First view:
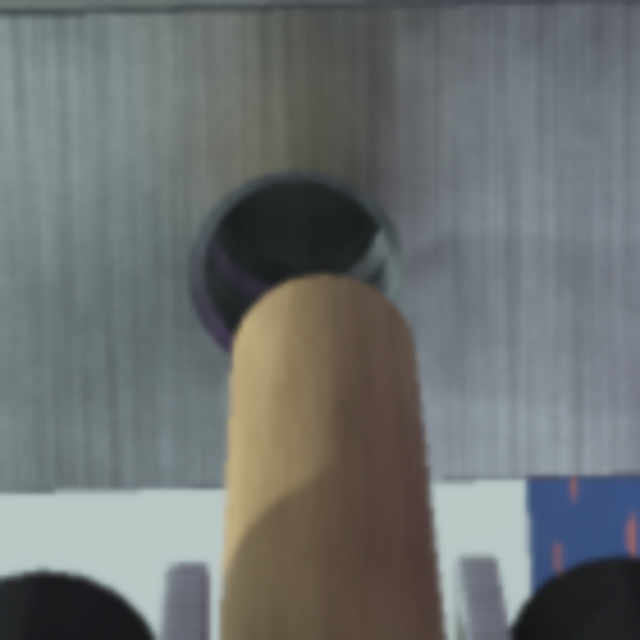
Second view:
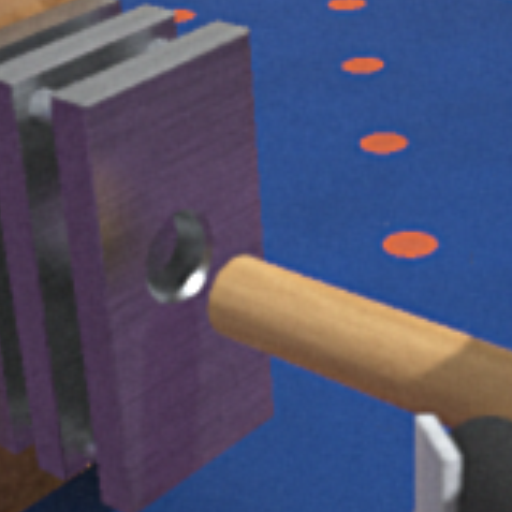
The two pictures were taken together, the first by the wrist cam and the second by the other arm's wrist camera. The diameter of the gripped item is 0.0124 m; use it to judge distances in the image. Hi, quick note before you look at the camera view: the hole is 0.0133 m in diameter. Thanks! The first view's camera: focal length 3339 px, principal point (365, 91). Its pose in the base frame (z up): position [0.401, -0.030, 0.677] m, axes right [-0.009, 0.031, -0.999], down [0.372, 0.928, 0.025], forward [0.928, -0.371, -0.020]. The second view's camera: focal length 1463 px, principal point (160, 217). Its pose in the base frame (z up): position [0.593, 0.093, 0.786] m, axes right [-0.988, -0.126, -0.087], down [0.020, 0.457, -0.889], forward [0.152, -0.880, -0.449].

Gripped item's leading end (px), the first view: (324, 362)
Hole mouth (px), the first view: (297, 274)
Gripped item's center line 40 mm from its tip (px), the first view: (331, 605)
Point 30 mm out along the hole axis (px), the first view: (300, 424)
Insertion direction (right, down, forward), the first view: [-0.03, -0.26, 0.97]
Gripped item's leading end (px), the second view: (236, 295)
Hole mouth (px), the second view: (180, 256)
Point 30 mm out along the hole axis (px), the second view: (332, 314)
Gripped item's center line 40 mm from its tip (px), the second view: (463, 383)
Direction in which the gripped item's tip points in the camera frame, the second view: [-0.72, -0.25, 0.65]
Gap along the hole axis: 13 mm
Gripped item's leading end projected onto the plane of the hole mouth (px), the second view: (172, 271)
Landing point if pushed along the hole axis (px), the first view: (322, 300)

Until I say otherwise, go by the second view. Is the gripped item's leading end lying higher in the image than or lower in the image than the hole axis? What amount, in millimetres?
Lower, 3 mm

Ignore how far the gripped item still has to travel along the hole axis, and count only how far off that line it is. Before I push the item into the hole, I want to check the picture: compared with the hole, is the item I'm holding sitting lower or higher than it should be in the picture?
lower

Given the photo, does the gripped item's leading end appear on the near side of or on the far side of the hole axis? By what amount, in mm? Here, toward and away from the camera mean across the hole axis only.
0 mm

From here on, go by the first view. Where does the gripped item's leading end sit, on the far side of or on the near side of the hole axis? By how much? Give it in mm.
Far side, 2 mm

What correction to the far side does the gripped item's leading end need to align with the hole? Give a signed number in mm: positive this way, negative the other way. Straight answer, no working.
-2
